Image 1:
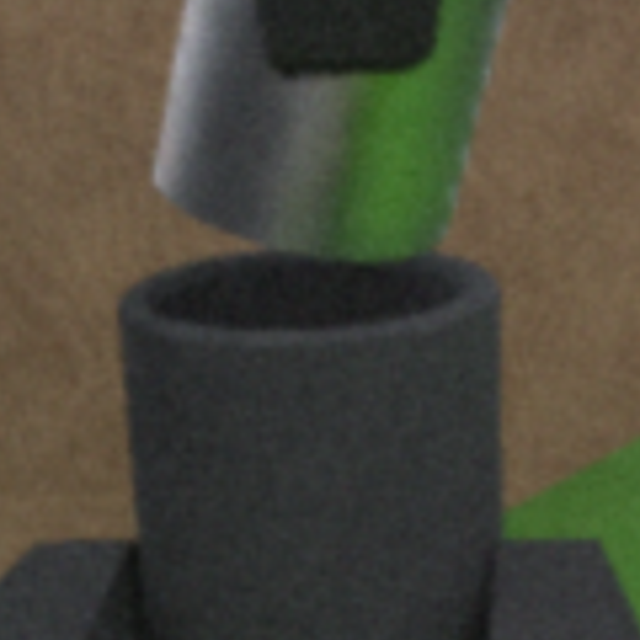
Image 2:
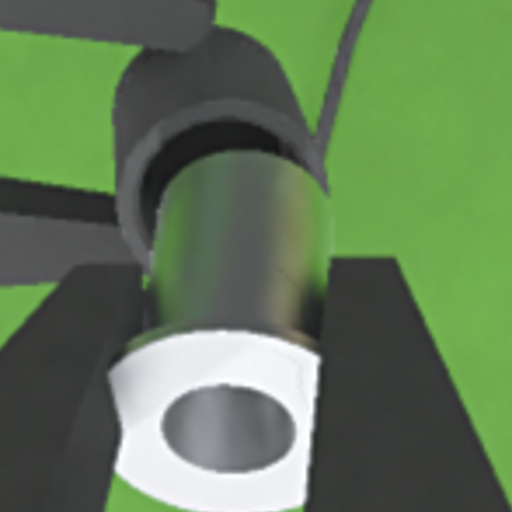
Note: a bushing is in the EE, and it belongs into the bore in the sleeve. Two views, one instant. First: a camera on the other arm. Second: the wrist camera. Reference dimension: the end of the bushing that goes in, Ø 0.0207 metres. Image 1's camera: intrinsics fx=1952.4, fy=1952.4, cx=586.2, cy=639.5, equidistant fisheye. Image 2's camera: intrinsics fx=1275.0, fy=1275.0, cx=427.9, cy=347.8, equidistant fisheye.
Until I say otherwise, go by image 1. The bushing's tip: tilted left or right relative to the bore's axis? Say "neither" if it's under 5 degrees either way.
left
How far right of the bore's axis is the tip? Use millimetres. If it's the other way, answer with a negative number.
-0.1
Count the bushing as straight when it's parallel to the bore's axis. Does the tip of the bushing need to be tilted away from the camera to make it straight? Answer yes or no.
no
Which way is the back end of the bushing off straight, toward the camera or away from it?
Toward the camera, by 10°.
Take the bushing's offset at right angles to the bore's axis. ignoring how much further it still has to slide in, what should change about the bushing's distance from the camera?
make it closer
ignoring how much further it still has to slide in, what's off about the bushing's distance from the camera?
it's too far
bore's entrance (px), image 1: (308, 286)
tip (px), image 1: (302, 196)
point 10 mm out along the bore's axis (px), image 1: (302, 143)
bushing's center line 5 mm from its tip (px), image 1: (317, 129)
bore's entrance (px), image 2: (223, 201)
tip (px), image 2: (245, 220)
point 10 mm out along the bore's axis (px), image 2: (232, 237)
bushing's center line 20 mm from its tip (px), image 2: (235, 339)
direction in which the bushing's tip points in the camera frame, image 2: [-0.05, -0.71, 0.70]
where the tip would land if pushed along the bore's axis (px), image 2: (239, 199)
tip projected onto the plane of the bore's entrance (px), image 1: (306, 279)
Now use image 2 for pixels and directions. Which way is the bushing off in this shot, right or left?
It's off to the right.
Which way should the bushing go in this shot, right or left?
It should go left.
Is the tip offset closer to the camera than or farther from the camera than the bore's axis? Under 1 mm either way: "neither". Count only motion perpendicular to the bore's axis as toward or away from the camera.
neither
